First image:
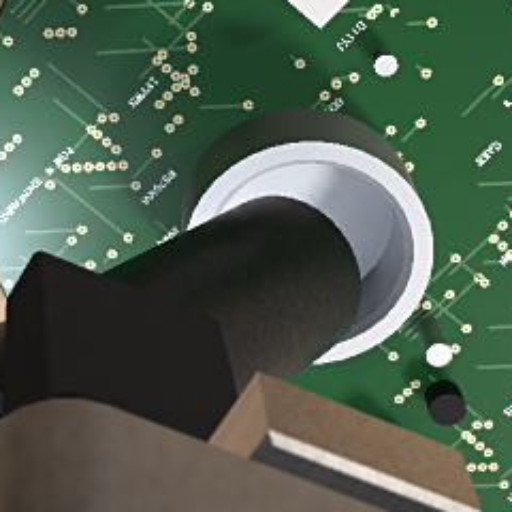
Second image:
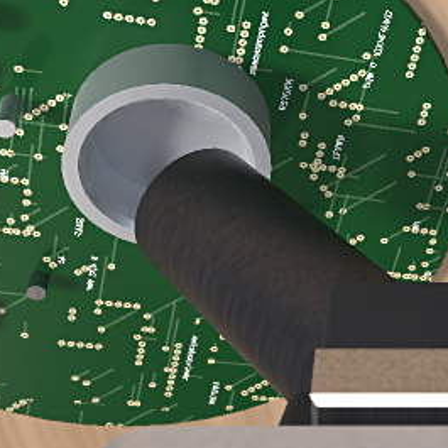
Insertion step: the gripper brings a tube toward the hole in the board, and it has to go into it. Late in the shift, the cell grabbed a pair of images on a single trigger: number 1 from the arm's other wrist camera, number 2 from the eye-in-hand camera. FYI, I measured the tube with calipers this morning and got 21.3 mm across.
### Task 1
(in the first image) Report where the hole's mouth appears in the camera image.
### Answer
[307, 255]
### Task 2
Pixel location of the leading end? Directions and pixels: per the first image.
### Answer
[283, 276]
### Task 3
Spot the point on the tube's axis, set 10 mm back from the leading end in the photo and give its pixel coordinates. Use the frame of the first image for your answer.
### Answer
[248, 298]
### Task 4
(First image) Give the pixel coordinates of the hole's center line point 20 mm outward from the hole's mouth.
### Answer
[326, 332]
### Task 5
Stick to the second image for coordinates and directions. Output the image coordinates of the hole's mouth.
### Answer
[167, 169]
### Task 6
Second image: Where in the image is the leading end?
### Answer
[196, 210]
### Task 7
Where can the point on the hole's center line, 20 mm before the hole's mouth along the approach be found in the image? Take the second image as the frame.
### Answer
[159, 251]
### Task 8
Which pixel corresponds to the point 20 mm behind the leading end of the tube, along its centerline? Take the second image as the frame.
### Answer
[264, 270]
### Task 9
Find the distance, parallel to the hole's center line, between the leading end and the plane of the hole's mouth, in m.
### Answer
0.0107 m
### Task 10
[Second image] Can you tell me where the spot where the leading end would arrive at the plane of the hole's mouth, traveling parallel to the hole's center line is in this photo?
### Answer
[199, 168]
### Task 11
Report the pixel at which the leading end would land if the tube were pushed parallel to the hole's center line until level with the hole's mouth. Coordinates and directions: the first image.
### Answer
[275, 238]
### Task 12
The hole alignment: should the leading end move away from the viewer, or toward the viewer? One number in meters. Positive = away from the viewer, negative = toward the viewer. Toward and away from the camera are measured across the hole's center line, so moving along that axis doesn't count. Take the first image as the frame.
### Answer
0.0035
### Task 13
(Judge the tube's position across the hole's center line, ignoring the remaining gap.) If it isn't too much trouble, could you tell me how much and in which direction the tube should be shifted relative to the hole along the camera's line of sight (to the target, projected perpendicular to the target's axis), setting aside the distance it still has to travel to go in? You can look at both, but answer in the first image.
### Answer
3.5 mm away from the camera
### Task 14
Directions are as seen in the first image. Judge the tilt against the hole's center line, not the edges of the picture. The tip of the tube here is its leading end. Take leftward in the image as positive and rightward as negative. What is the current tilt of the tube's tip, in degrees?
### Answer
-27°
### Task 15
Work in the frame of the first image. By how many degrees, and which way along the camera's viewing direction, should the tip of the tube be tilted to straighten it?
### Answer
18° toward the camera
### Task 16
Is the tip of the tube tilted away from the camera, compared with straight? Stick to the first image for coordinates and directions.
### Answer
Yes
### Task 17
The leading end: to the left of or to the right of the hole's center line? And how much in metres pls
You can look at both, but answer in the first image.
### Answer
0.0037 m left
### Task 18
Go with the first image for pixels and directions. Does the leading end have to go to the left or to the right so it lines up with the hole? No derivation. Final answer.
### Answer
Right
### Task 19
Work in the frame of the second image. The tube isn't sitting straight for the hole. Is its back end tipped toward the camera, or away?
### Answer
Toward
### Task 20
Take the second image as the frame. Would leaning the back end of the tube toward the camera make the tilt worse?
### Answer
Yes
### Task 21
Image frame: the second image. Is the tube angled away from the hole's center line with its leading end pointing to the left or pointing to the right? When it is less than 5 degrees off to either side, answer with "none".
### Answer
Left
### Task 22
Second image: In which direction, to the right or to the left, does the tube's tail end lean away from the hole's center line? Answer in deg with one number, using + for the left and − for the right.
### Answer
-30
